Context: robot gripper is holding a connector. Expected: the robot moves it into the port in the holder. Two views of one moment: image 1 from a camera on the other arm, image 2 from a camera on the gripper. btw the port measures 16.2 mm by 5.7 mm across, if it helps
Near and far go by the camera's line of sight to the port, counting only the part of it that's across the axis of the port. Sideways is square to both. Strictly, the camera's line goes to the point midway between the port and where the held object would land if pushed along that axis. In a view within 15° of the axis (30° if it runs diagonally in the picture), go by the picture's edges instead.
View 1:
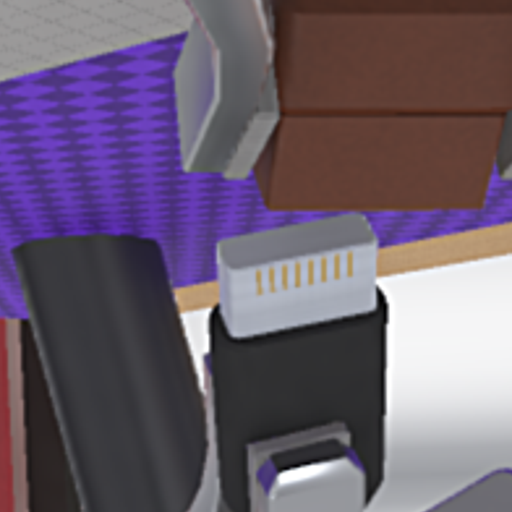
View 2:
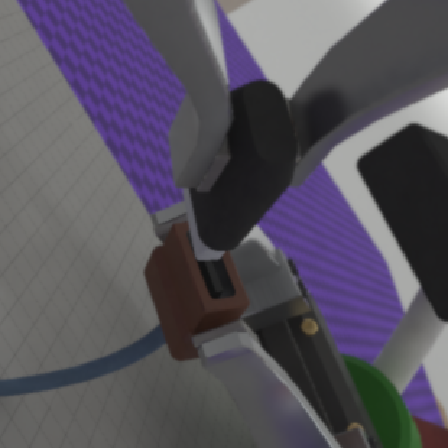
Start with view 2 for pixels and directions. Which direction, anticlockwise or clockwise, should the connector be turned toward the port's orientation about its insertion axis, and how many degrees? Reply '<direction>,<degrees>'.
anticlockwise,6

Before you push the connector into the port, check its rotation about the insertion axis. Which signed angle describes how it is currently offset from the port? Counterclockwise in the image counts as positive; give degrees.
-6°

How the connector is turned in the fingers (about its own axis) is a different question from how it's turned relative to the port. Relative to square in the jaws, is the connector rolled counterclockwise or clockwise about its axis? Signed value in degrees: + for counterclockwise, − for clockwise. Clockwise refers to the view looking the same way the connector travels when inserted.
3

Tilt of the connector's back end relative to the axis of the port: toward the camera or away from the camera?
toward

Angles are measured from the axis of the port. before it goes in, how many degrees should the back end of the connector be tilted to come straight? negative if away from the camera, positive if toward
-10°

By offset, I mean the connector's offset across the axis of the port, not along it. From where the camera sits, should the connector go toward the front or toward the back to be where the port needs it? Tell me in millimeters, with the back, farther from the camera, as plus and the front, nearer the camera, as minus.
-1 mm

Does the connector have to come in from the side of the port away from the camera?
Yes
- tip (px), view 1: (295, 240)
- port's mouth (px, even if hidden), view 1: (361, 182)
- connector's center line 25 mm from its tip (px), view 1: (299, 404)
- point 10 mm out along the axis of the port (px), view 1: (346, 263)
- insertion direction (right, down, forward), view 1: [-0.01, -0.85, -0.52]
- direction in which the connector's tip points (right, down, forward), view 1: [-0.17, -0.79, -0.58]
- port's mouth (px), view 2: (210, 262)
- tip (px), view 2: (201, 222)
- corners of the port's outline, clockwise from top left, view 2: (184, 230), (210, 226), (237, 296), (211, 300)
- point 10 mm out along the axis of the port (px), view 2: (224, 238)
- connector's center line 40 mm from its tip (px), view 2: (261, 132)
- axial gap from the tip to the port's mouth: 10 mm
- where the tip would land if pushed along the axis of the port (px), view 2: (188, 245)
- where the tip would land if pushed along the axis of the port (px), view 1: (308, 163)

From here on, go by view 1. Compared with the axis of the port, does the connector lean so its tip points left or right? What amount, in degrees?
left, 7°

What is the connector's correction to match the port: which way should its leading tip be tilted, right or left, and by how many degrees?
Right, 7 degrees

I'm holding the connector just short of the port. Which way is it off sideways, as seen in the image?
Left.

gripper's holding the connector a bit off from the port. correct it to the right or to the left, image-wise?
to the right
